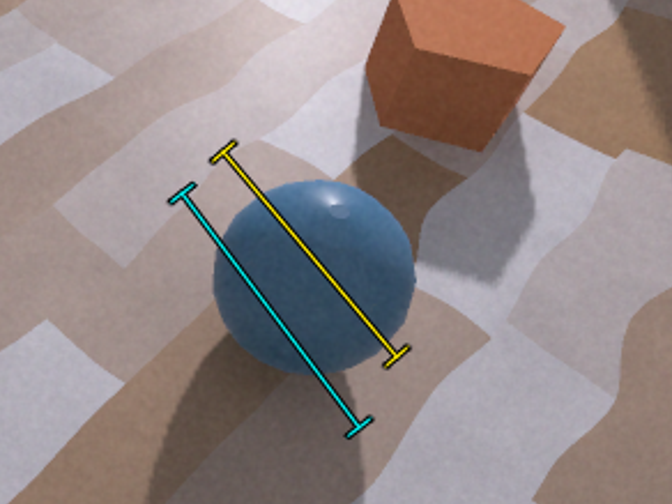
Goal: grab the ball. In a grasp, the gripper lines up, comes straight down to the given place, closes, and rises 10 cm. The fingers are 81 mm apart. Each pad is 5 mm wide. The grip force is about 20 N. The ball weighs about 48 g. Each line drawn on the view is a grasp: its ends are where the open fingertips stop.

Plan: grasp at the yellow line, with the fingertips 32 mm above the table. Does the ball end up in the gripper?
Yes.
